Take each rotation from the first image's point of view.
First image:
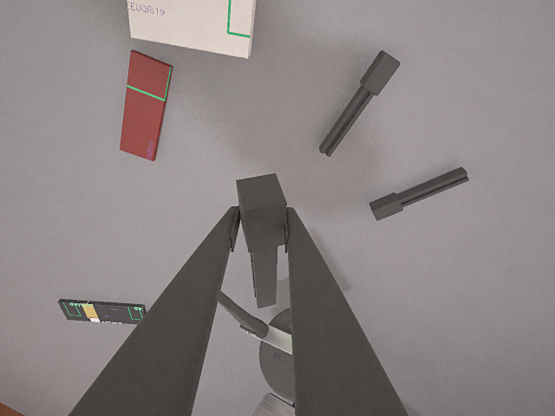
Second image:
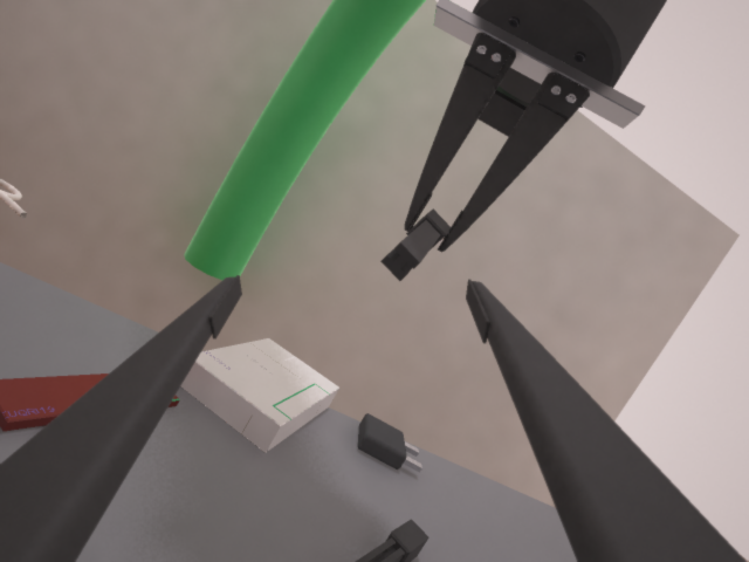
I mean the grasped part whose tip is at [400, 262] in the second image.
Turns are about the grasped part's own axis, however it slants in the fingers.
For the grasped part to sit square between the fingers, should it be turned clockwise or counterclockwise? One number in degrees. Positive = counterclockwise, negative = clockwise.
-16
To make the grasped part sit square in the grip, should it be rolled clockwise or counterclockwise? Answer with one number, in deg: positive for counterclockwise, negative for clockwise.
-16
